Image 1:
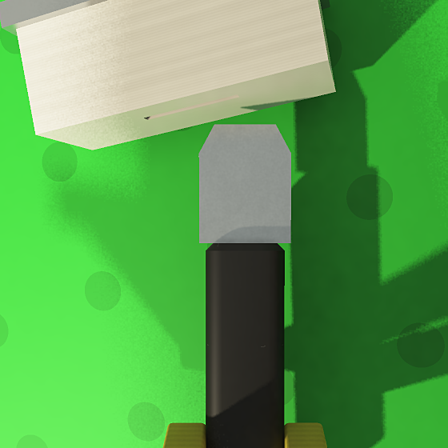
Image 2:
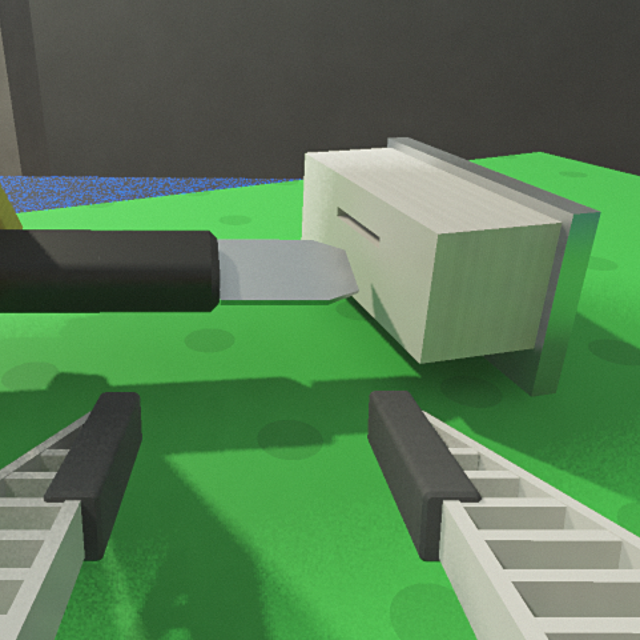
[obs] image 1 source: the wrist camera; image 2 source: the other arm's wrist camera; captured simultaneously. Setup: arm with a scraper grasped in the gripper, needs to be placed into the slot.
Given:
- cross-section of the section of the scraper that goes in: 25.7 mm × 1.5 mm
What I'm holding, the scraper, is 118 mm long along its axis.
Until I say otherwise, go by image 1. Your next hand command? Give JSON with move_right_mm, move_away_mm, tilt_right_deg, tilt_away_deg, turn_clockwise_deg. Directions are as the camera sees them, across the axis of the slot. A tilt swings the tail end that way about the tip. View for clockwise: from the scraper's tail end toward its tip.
{"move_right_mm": -13.8, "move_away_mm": -3.8, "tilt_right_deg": 10, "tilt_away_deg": -1, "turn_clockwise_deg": -13}
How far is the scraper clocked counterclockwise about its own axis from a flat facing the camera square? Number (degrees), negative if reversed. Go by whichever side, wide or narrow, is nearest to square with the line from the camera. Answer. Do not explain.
0
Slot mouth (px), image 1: [190, 107]
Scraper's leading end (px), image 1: [245, 124]
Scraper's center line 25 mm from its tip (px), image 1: [245, 214]
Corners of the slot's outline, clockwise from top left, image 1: [143, 117], [237, 94], [239, 97], [147, 119]
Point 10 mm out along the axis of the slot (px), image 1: [197, 143]
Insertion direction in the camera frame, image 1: [-0.18, -0.98, -0.02]
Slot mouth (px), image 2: [356, 225]
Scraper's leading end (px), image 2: [351, 270]
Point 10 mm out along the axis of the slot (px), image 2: [320, 229]
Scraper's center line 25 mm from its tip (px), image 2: [251, 270]
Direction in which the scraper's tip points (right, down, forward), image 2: [1.00, 0.00, 0.06]
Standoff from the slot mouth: 6.3 mm
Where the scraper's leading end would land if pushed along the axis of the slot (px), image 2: [375, 268]
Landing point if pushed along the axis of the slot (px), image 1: [241, 102]
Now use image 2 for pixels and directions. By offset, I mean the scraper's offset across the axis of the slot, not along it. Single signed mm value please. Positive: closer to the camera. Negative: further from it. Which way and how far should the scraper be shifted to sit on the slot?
-9.1
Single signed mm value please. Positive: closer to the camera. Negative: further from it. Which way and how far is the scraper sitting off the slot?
9.1
